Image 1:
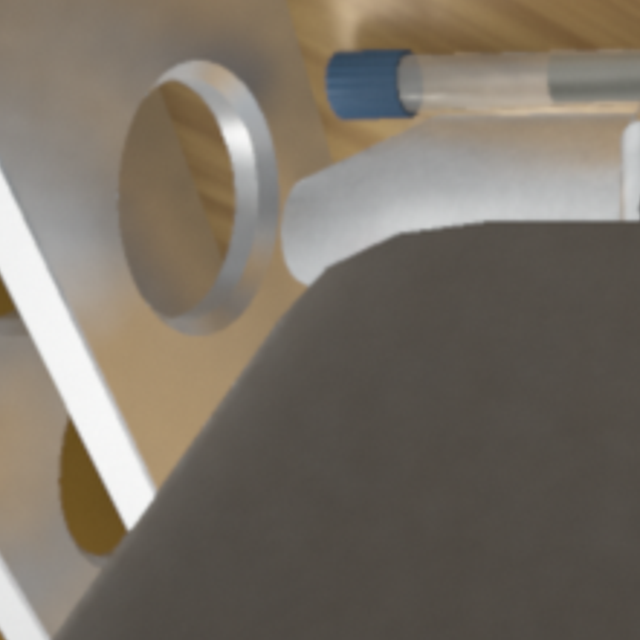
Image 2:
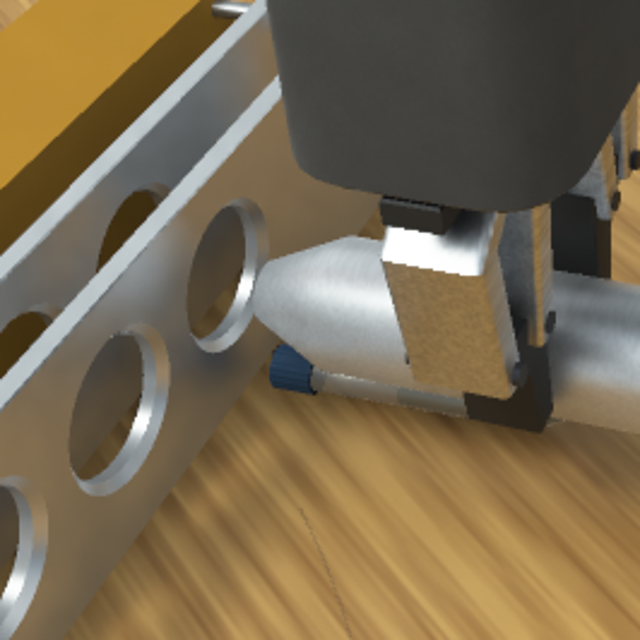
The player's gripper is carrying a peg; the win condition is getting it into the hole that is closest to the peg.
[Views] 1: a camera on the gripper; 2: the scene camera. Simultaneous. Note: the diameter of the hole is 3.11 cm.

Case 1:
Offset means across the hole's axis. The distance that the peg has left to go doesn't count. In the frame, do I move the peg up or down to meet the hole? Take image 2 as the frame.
up

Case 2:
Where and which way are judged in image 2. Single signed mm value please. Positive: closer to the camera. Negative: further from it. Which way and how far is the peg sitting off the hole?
3.9

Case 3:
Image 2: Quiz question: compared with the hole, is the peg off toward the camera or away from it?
Toward it

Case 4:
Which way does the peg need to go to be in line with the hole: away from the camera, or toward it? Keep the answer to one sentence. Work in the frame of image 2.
It needs to go away from the camera.
